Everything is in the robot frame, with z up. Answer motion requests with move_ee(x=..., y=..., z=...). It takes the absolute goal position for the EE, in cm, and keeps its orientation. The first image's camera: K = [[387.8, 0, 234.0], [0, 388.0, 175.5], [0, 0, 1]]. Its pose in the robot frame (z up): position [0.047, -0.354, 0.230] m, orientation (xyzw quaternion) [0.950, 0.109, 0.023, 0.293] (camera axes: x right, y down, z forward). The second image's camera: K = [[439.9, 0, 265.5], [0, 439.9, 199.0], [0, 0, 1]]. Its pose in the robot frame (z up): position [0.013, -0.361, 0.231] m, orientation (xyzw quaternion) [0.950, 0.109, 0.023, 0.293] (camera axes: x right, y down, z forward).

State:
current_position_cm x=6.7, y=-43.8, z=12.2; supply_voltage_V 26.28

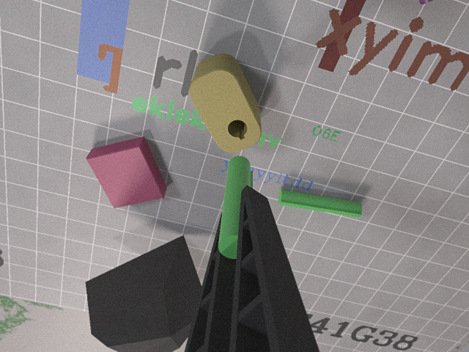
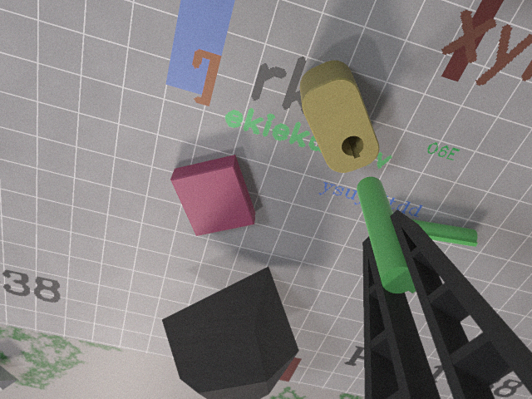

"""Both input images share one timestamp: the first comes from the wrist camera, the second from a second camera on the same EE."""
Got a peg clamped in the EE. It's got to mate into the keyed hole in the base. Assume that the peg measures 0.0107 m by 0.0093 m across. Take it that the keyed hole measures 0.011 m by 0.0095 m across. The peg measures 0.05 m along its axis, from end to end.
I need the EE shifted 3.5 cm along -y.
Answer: move_ee(x=6.7, y=-47.3, z=12.2)
